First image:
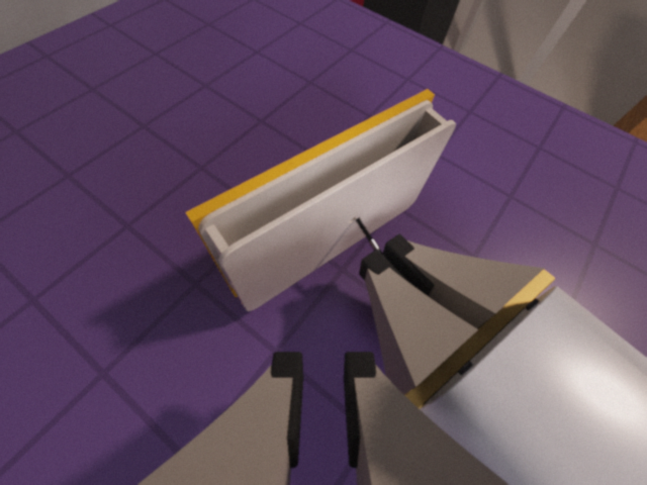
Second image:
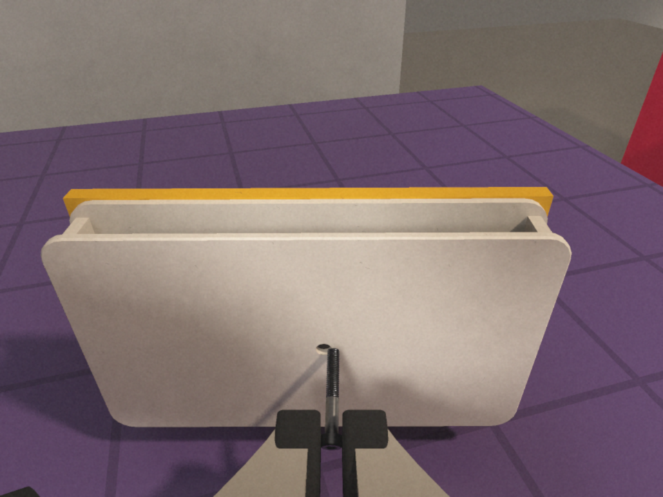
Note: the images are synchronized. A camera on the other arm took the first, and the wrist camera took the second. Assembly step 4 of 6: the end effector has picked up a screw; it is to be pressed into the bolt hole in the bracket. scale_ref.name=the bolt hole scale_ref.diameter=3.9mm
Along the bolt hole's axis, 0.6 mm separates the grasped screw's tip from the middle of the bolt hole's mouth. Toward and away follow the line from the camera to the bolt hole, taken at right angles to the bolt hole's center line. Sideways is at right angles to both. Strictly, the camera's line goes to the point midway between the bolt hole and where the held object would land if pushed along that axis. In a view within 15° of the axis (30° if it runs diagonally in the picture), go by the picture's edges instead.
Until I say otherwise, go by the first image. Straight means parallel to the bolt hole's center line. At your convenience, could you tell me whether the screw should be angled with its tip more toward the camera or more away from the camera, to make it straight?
Away

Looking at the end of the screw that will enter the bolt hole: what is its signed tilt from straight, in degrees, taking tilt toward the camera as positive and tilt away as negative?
15.4°

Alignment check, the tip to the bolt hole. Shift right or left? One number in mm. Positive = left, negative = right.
2.2

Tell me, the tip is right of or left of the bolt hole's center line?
right

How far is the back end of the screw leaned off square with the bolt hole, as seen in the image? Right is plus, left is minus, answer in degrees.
-9.3°

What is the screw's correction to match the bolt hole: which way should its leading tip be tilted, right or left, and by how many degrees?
Left, 9.3 degrees
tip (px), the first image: [357, 218]
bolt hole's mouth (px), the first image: [352, 220]
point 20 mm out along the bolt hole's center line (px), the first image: [381, 253]
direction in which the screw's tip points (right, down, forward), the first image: [-0.53, -0.85, 0.05]
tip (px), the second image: [333, 350]
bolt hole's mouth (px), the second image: [323, 349]
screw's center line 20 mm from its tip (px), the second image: [331, 437]
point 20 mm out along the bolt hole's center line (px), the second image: [322, 423]
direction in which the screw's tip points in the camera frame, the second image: [0.02, -0.80, 0.59]
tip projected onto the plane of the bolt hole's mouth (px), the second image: [333, 348]
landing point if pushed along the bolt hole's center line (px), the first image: [356, 217]

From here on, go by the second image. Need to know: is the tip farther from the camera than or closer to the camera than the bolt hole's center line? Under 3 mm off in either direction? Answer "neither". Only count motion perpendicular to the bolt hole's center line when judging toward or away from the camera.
neither

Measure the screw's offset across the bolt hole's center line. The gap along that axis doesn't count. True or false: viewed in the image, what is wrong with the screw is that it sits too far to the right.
True

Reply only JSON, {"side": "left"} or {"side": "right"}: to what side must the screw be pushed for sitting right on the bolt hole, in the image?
{"side": "left"}
